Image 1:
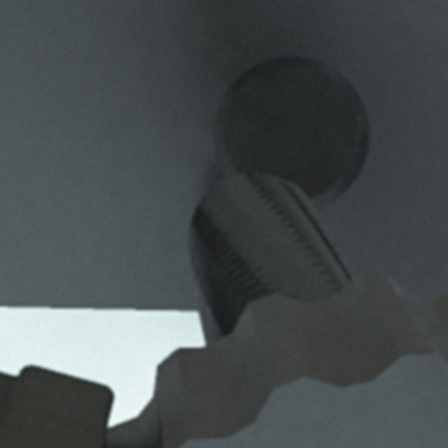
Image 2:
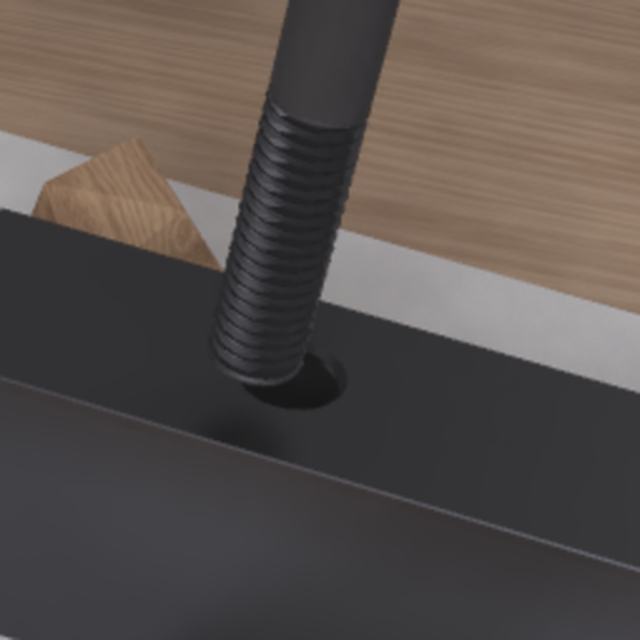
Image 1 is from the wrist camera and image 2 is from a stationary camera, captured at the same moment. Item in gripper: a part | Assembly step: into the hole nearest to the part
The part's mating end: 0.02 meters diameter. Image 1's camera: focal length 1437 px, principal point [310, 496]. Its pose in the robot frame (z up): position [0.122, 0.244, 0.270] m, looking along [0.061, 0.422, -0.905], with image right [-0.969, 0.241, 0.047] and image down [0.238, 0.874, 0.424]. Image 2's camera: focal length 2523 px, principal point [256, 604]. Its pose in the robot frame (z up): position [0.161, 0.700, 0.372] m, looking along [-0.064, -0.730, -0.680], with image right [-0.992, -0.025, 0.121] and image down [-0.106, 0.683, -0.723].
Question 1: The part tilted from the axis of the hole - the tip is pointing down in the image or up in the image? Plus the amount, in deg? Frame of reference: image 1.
0 degrees
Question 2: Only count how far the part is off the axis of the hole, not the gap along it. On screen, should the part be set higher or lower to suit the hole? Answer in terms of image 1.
higher
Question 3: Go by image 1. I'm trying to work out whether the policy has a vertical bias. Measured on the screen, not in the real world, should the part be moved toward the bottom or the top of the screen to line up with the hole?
Top
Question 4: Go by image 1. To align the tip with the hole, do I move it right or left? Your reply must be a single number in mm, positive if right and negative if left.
6.1
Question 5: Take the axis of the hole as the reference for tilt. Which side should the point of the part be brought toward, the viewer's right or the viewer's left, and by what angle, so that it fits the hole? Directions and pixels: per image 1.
The viewer's right, 4°
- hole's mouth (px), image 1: [291, 136]
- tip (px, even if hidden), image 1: [253, 237]
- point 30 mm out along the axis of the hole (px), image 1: [300, 181]
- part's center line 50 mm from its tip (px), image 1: [292, 346]
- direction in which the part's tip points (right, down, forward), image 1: [-0.12, -0.42, 0.90]
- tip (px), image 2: [254, 356]
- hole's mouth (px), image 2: [291, 373]
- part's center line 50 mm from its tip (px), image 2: [306, 149]
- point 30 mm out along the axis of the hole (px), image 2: [310, 254]
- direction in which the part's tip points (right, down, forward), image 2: [-0.20, 0.70, 0.68]
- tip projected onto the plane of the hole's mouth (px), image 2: [247, 400]
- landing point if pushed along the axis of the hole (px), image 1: [252, 218]
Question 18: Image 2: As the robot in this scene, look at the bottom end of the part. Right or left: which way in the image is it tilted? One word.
left
